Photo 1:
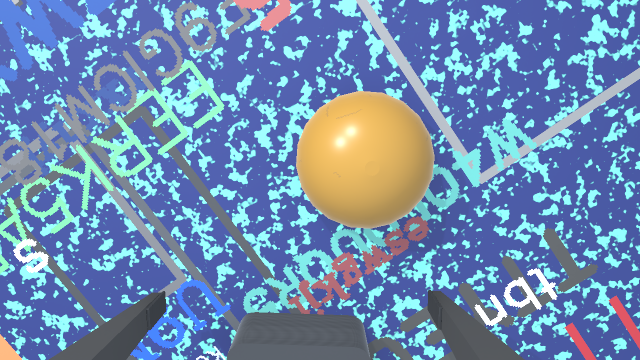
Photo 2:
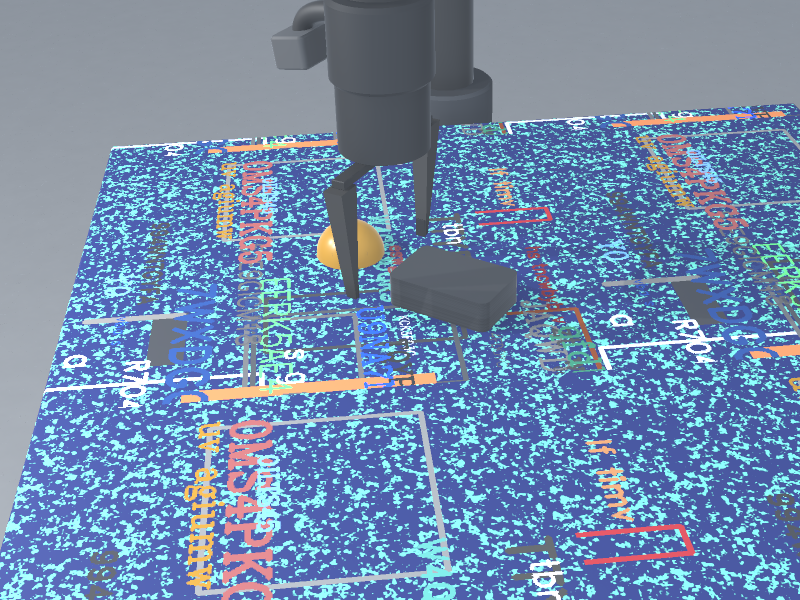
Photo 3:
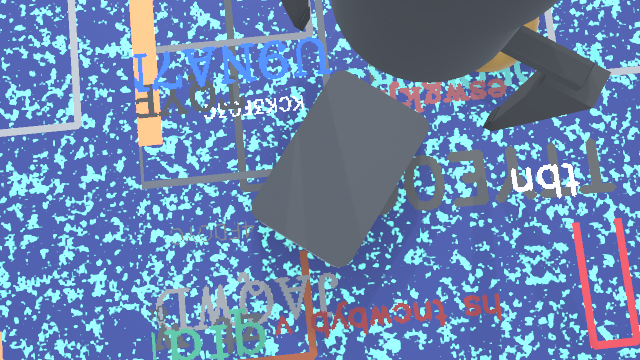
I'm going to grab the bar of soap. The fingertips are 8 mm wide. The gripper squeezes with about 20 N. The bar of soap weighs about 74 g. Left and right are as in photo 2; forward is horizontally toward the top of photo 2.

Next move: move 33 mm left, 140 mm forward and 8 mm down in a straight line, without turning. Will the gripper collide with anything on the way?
Yes.
